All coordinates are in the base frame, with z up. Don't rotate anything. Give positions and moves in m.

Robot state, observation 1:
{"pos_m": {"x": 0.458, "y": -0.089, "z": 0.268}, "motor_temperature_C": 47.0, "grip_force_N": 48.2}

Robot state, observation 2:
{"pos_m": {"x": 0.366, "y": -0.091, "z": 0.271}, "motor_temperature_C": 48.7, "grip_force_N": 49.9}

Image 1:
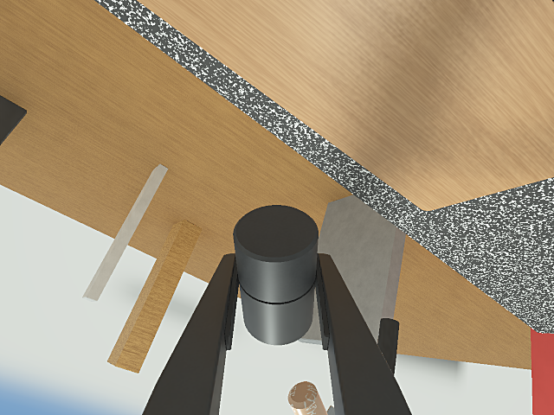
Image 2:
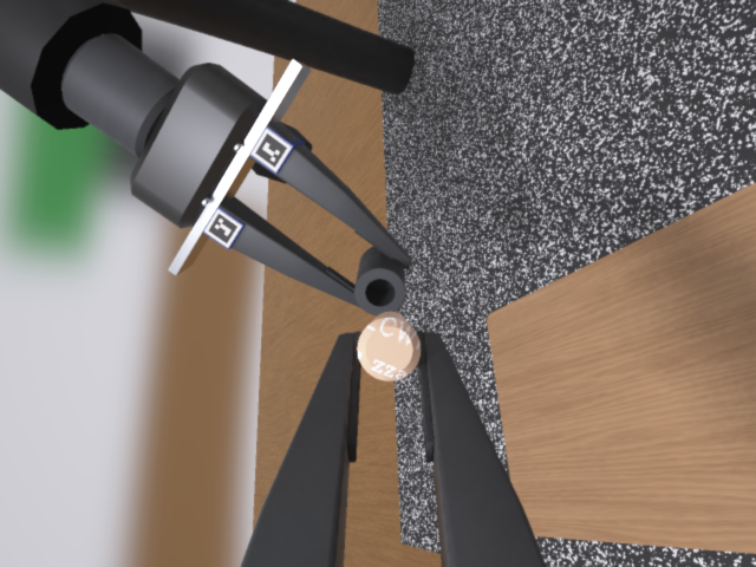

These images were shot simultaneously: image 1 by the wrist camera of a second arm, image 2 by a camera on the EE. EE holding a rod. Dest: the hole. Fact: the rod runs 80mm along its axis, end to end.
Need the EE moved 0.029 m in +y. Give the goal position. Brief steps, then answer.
Now at {"x": 0.366, "y": -0.091, "z": 0.271}
Move by {"x": 0.000, "y": 0.029, "z": 0.000}
x: 0.366 + 0.000 = 0.366
y: -0.091 + 0.029 = -0.062
z: 0.271 + 0.000 = 0.271
=> {"x": 0.366, "y": -0.062, "z": 0.271}
